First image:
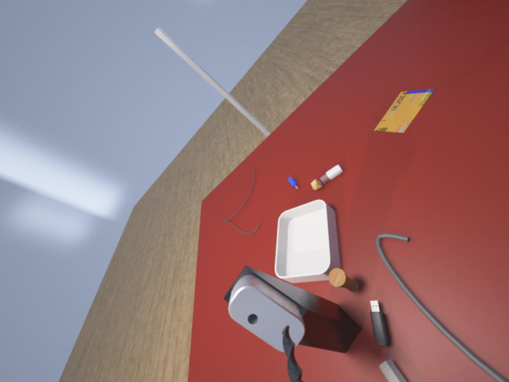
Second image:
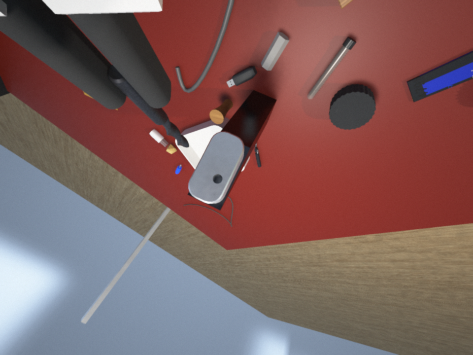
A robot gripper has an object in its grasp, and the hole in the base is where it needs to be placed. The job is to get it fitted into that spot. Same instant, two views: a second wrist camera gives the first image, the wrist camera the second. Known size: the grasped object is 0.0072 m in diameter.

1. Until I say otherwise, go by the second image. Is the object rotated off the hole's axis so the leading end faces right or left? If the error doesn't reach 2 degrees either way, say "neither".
neither
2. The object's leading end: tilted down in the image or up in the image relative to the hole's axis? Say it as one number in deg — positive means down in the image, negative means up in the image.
0
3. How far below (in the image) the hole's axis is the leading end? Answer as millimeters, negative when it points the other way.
-18
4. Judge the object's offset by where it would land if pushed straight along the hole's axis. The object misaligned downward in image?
No
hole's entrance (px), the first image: (252, 319)
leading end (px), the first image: (285, 330)
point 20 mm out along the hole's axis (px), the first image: (252, 335)
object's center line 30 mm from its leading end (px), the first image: (294, 369)
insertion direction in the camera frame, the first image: [0.00, 0.00, 1.00]
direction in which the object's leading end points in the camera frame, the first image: [0.00, 0.00, 1.00]
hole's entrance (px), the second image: (217, 178)
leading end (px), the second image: (184, 144)
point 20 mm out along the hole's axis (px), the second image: (214, 175)
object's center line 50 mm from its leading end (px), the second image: (150, 107)
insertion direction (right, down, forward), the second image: [0.01, 0.14, 0.99]
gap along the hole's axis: 38 mm
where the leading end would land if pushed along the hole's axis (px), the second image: (196, 158)
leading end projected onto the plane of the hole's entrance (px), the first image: (278, 300)
